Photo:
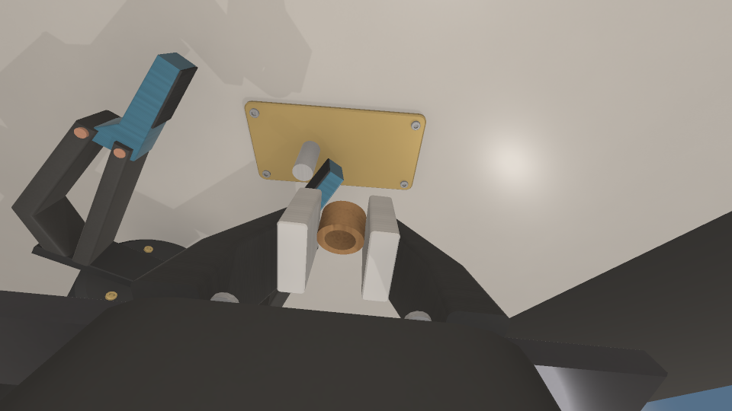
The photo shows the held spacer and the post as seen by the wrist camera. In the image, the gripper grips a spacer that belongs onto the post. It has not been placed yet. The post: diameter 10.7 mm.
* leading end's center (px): (344, 216)
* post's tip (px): (302, 172)
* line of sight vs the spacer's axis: 48°
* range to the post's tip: 15.1 cm
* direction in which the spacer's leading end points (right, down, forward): [0.07, -0.70, 0.71]
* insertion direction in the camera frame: [0.04, -0.65, 0.75]
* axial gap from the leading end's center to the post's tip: 31.1 mm
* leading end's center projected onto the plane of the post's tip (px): (349, 174)
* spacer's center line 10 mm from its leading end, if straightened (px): (341, 233)
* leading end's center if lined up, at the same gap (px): (288, 213)
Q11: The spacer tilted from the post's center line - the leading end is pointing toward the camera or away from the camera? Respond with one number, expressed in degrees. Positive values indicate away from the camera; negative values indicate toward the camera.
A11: -4
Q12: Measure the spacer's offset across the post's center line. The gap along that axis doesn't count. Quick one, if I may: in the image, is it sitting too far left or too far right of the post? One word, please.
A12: right
